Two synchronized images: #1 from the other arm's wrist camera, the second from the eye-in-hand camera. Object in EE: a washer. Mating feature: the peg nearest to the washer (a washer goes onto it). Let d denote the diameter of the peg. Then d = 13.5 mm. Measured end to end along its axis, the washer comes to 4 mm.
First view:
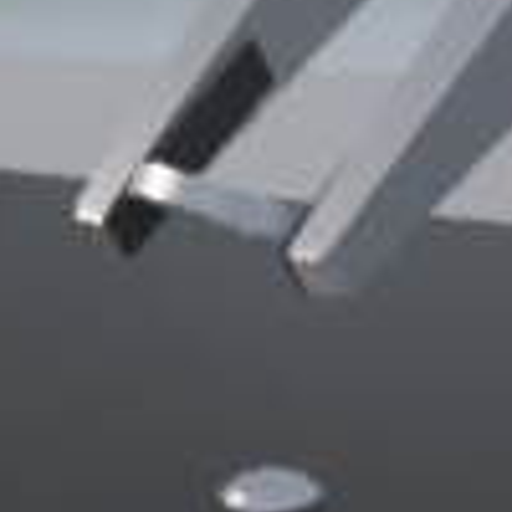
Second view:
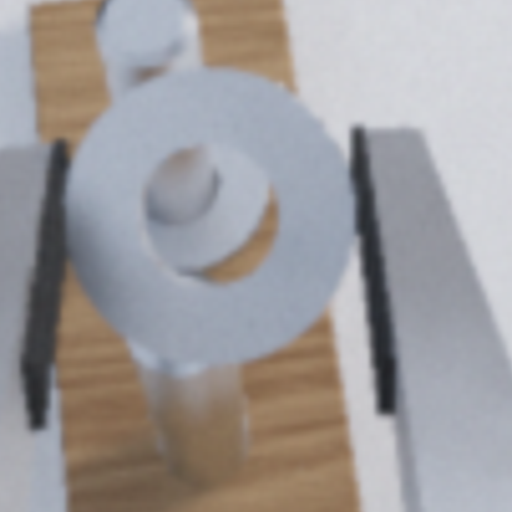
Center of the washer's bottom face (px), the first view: (234,228)
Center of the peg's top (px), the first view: (270,482)
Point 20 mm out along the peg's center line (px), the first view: (267,341)
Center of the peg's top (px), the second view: (178,317)
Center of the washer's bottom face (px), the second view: (212,214)
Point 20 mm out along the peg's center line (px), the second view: (166,259)
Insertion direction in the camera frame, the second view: [0.06, 0.45, 0.89]
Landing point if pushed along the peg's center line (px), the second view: (227,320)
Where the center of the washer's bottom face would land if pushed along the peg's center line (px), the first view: (241,472)
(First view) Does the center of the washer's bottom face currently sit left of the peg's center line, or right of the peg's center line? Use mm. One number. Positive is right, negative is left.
-3.9
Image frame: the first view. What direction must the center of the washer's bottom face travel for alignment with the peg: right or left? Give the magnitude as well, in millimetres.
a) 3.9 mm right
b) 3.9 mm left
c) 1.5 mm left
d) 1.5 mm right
a
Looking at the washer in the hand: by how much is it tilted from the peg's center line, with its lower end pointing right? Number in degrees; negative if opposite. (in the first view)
-19.8
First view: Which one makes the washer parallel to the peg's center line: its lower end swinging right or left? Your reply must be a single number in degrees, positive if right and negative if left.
19.8
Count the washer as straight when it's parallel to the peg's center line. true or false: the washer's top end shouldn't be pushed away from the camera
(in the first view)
true
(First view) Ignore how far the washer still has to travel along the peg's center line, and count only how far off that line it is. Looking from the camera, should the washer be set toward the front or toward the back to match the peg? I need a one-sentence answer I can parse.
It should be set toward the front.
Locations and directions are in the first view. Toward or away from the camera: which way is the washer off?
Away from the camera
